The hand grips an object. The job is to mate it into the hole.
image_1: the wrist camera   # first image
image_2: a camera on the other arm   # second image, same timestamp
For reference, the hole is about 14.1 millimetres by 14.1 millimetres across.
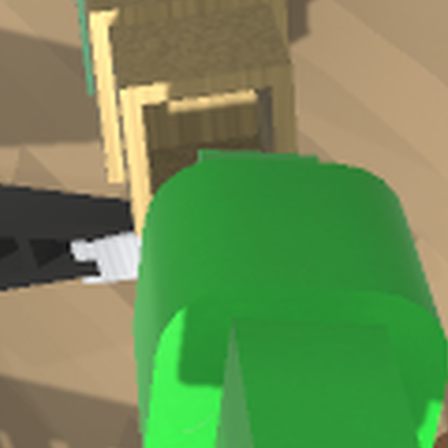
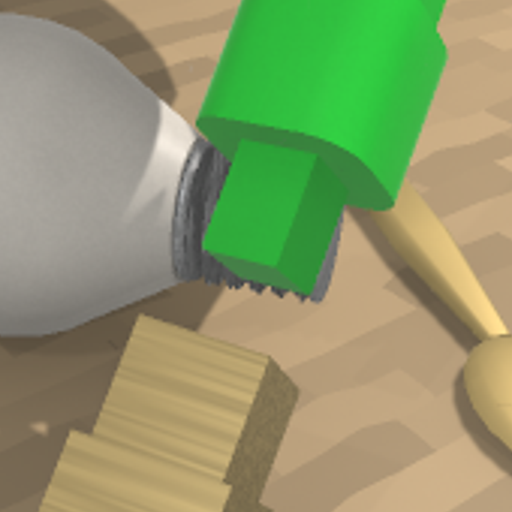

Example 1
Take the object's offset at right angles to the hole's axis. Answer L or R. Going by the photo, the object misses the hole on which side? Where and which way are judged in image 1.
R
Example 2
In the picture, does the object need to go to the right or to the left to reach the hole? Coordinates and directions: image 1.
It needs to go to the left.
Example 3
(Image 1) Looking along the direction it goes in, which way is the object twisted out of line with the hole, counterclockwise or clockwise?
It's twisted 11° clockwise out of line.
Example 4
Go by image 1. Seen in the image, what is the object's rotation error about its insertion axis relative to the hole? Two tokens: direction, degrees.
clockwise 11
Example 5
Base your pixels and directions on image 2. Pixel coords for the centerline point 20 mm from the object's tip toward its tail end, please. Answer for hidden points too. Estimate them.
(304, 143)
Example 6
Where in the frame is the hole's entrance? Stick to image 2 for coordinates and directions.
(223, 354)
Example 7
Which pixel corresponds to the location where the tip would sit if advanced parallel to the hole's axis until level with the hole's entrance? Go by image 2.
(223, 357)
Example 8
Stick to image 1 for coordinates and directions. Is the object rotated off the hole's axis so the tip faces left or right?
right
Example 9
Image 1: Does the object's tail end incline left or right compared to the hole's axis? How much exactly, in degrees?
left, 3°
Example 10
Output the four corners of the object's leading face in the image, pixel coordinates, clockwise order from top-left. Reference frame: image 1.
(200, 149), (313, 154), (298, 250), (189, 245)
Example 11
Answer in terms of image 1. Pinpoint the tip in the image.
(250, 200)
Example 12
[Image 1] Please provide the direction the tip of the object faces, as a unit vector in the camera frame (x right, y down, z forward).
[0.07, -0.53, 0.84]
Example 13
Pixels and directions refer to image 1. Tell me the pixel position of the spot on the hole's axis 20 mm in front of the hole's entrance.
(236, 241)
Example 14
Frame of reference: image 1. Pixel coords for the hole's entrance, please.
(212, 153)
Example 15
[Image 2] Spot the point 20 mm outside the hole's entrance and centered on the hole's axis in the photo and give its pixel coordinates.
(274, 222)
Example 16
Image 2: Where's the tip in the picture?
(256, 272)
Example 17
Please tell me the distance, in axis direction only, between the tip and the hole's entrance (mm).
13.1 mm
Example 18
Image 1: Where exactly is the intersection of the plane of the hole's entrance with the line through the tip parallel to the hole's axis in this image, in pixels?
(233, 145)
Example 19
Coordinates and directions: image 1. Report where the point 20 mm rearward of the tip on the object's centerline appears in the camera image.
(269, 300)
